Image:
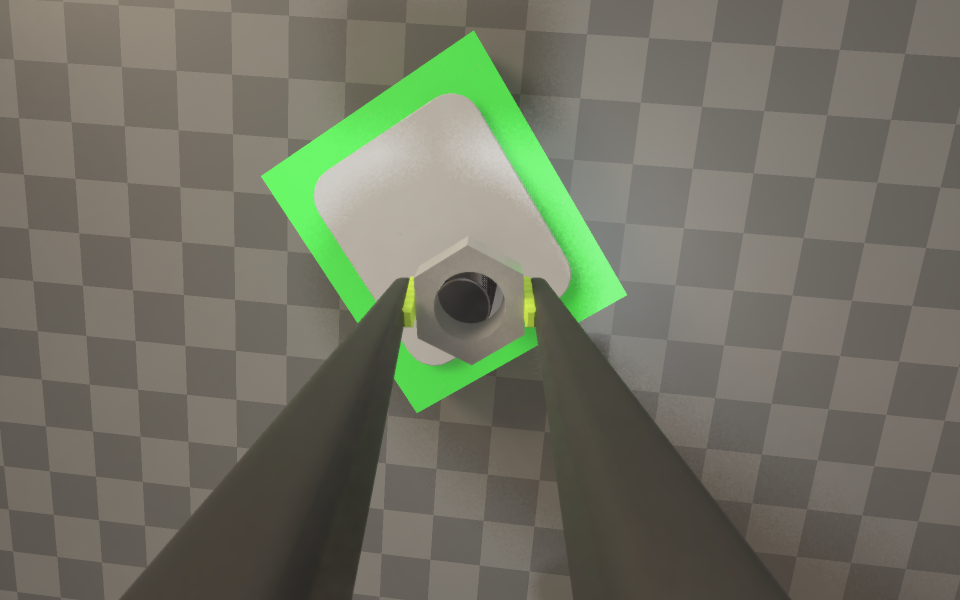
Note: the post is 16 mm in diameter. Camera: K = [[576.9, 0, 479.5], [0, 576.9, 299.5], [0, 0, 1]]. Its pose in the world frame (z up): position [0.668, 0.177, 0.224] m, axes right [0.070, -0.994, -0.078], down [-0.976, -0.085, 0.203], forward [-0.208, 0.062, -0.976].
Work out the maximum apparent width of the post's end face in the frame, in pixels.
53 px

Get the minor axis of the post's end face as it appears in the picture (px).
52 px

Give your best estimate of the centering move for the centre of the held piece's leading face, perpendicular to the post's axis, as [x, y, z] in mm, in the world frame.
[-5.3, 2.5, 0.0]

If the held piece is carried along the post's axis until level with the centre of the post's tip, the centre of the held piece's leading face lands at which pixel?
(472, 288)

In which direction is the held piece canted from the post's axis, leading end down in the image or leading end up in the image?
up

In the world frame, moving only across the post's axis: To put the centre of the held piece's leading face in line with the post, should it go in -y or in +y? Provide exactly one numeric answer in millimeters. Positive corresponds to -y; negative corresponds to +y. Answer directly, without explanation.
-3

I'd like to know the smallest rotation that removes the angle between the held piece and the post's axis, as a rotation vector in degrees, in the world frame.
[-5, 4, 0]

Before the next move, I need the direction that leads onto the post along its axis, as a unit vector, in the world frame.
[0.00, 0.00, -1.00]

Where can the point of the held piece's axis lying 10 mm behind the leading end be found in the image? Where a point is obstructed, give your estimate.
(469, 302)

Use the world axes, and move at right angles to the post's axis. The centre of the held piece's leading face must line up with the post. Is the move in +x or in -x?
-x

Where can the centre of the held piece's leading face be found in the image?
(470, 292)

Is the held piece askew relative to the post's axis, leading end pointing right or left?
left

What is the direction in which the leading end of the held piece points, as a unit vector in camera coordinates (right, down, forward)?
[0.00, -0.27, 0.96]

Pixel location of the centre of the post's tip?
(461, 306)

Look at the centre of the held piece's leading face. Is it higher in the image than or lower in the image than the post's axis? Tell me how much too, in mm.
higher, 5 mm
